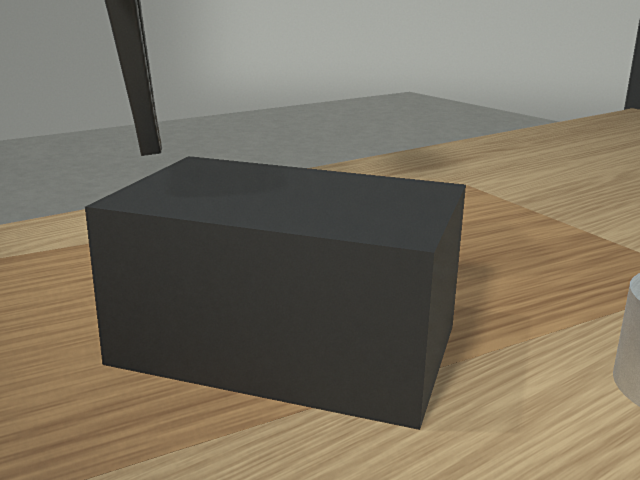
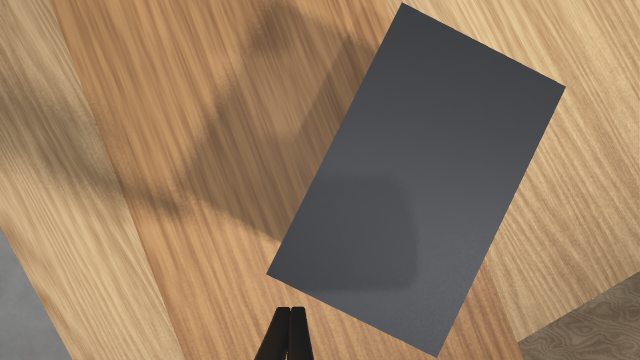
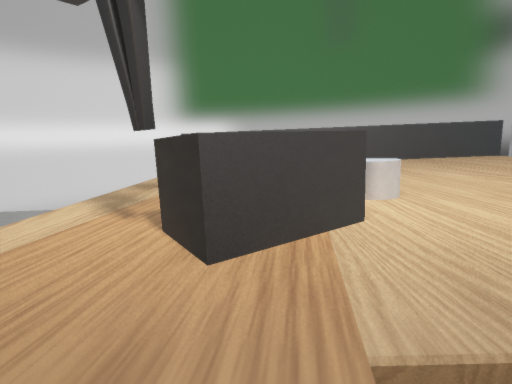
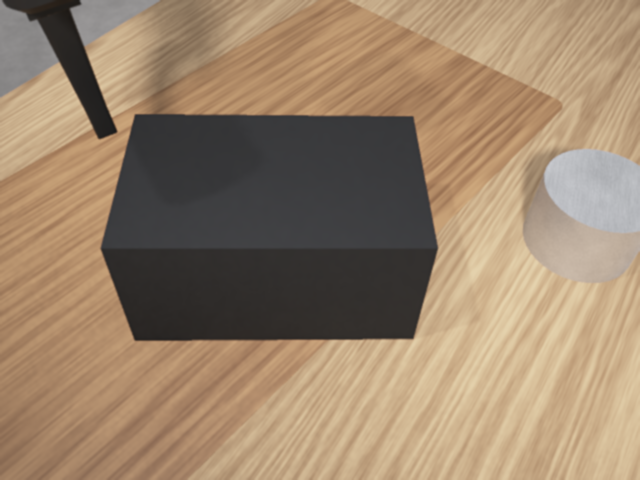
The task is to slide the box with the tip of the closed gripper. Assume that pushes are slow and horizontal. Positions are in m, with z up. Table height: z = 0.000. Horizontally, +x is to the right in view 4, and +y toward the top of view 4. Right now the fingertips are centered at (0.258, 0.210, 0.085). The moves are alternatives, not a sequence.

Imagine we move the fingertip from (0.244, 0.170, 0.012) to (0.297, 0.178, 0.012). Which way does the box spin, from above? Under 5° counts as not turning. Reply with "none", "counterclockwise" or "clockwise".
none

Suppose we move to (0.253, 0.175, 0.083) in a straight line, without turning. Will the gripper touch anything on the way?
No

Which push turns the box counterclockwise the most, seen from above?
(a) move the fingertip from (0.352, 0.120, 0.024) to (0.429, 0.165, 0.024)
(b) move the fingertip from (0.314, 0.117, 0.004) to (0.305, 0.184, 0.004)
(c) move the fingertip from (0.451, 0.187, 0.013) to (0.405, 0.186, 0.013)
(a)

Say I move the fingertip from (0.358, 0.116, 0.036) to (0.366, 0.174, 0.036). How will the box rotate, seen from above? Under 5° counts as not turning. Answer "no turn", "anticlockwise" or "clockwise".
anticlockwise

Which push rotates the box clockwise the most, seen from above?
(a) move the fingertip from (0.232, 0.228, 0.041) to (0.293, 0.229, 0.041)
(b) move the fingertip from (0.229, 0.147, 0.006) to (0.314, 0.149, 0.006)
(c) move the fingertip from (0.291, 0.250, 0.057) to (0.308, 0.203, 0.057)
(a)

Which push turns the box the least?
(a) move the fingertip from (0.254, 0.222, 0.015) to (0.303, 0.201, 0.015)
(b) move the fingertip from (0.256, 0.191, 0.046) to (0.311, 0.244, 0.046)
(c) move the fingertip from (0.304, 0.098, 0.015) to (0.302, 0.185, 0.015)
(a)
